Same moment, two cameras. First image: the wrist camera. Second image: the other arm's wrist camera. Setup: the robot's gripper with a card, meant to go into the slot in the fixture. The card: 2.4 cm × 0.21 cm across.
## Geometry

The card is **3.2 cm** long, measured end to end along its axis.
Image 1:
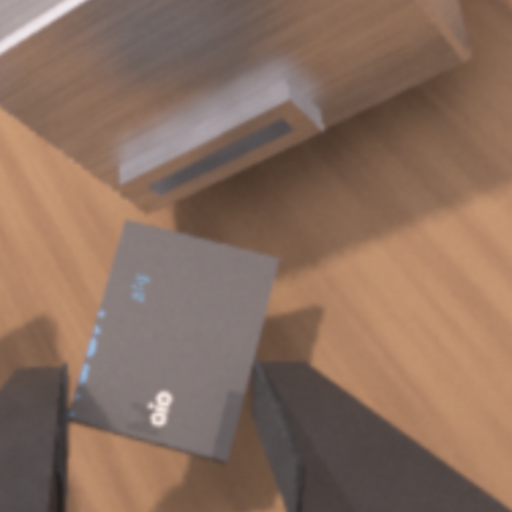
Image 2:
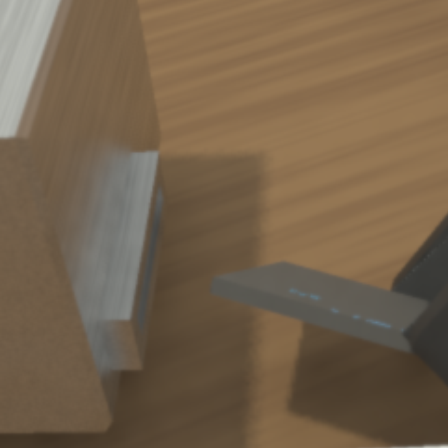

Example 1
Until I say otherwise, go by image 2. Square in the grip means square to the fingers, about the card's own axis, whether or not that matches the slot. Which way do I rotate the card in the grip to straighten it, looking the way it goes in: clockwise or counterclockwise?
clockwise
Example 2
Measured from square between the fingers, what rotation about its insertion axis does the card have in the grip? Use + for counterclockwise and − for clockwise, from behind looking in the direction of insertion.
2°
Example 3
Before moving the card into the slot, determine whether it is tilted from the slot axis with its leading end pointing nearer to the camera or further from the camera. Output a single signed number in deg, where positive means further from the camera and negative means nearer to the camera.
16
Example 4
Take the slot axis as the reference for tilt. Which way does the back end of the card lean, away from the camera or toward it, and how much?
Toward the camera, 16 degrees.
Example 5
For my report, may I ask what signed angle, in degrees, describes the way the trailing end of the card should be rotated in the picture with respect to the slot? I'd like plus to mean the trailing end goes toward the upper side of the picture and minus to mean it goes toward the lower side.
+16°
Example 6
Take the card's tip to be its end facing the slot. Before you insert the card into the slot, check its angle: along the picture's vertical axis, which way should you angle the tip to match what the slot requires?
Down
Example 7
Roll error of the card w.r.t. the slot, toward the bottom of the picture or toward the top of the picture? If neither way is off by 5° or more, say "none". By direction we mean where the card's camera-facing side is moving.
up
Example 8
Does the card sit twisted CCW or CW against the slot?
It sits twisted 39° CW.
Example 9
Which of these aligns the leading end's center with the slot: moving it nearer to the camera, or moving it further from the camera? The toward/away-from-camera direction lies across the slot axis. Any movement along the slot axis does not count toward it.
further
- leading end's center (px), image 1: (201, 240)
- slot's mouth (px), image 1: (218, 158)
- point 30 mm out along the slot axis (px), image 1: (233, 327)
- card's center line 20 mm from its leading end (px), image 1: (167, 364)
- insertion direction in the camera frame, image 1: [-0.03, -0.88, 0.47]
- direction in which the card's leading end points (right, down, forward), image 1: [0.27, -0.93, 0.23]
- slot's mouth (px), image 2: (151, 254)
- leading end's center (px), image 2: (248, 275)
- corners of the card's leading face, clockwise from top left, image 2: (212, 276), (282, 260), (279, 274), (208, 293)
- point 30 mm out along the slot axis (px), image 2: (377, 249)
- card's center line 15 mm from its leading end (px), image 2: (357, 306)
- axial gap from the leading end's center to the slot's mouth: 13.2 mm
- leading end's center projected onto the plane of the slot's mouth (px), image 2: (147, 277)
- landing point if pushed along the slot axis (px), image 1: (196, 169)
